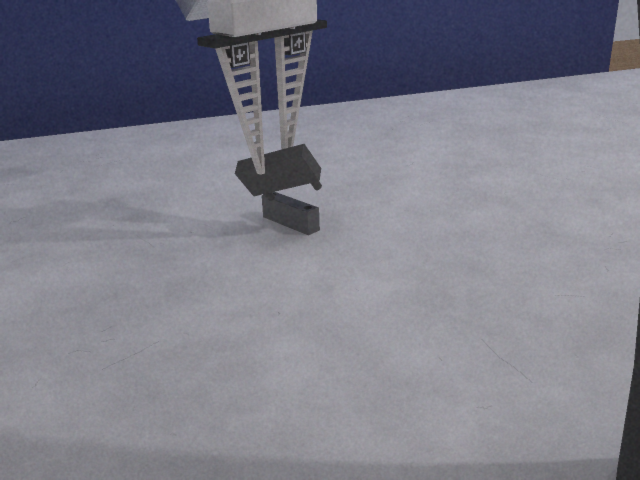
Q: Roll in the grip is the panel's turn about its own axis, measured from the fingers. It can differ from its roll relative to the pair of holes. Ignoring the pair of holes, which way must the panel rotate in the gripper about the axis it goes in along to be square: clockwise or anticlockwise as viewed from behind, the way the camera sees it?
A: clockwise
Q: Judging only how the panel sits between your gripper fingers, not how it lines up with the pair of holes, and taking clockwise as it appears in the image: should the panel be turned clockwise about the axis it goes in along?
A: Yes
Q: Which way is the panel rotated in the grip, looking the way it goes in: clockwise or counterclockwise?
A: counterclockwise
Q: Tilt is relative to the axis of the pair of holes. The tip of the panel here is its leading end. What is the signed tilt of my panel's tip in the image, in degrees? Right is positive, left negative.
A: 25°
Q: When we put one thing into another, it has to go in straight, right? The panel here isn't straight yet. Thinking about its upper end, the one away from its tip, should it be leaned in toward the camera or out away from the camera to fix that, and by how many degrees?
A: Out away from the camera, 24 degrees.
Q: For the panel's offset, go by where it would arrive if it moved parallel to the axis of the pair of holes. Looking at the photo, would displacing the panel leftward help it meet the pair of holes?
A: Yes
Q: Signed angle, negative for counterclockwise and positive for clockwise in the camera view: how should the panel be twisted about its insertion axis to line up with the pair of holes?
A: 31°
